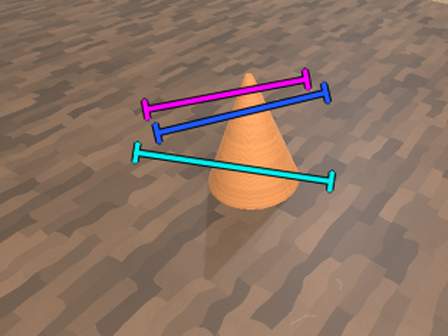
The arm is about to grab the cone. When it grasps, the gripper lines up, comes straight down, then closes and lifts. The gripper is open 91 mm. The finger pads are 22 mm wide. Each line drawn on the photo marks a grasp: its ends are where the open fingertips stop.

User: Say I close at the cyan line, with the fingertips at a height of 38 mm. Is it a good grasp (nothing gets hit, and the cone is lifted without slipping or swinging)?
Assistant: No.
